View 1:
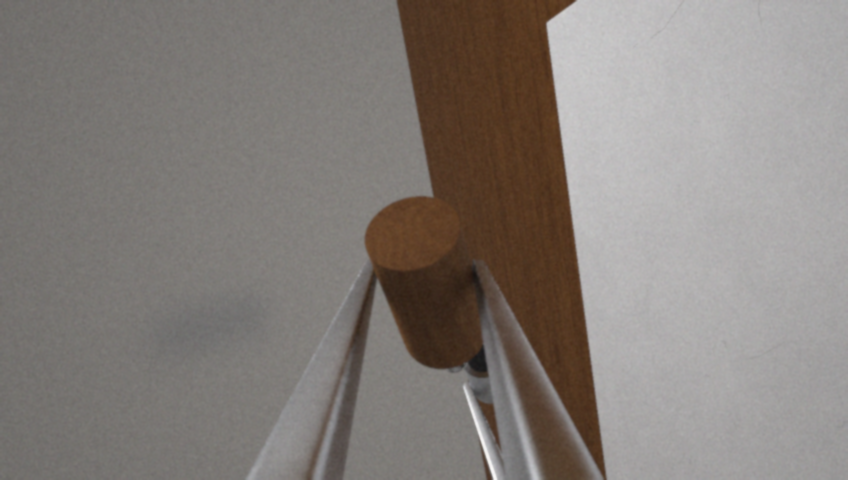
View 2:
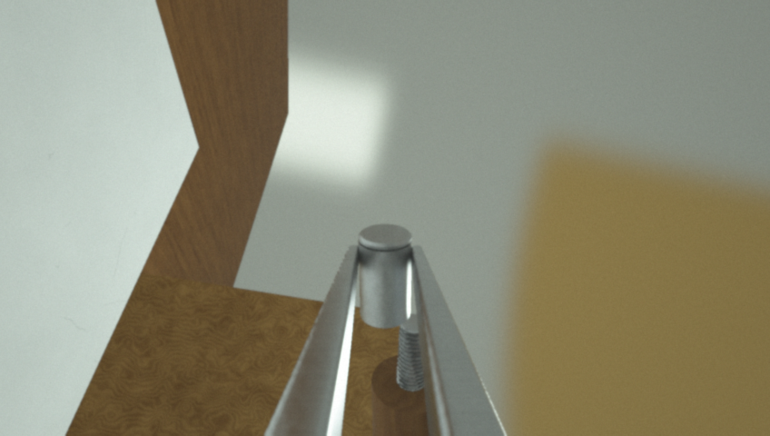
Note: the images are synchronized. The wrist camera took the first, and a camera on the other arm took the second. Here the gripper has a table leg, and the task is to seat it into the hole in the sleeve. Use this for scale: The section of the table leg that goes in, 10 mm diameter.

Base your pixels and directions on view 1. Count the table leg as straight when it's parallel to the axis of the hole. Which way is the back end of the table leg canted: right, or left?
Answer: It's canted right.
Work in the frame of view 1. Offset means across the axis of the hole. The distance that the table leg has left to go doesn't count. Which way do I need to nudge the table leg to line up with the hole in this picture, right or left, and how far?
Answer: Right, 9.7 mm
